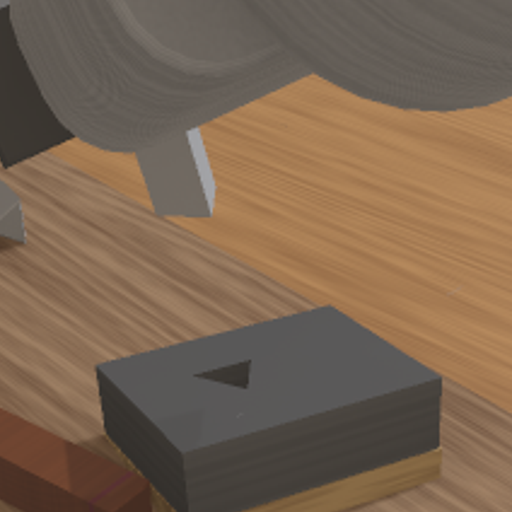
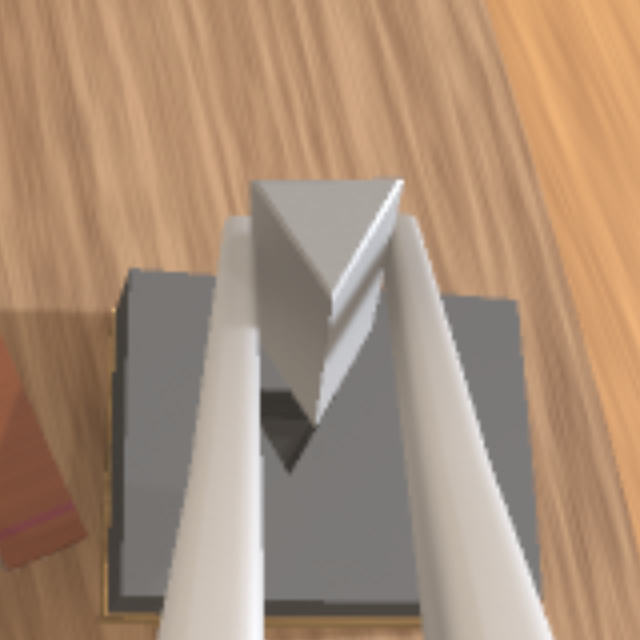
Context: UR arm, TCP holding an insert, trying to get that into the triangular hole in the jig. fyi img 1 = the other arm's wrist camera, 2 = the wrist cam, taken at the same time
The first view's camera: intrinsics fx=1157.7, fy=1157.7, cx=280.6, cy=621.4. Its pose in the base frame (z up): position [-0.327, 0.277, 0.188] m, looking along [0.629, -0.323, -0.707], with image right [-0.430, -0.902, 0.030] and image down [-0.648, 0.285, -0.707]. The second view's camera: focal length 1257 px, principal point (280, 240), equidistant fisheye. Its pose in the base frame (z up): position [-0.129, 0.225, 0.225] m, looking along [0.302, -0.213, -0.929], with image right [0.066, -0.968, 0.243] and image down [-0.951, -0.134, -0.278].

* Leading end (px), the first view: (195, 207)
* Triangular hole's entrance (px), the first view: (230, 374)
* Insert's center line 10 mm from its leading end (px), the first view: (181, 164)
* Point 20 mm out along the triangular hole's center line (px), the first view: (224, 299)
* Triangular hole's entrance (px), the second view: (288, 418)
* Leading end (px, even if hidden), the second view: (312, 362)
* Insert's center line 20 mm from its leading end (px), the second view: (319, 302)
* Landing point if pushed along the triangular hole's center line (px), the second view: (238, 454)
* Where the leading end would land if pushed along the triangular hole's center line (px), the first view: (210, 392)

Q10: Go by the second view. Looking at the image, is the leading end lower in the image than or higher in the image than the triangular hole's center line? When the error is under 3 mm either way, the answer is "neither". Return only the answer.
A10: Lower

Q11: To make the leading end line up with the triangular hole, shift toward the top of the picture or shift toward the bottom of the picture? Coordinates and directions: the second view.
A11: Up

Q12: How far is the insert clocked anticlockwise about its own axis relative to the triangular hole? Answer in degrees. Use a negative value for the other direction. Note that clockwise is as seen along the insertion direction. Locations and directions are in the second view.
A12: 0

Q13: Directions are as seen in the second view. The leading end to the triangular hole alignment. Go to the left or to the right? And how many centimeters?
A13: 0.84 cm right

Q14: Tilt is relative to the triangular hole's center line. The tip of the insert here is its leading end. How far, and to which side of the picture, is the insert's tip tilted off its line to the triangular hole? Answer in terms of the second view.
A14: 13° to the right

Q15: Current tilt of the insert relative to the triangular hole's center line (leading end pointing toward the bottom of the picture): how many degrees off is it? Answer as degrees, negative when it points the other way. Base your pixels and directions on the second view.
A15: +1

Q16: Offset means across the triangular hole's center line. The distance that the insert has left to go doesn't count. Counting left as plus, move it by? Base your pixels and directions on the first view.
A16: -5.2 mm
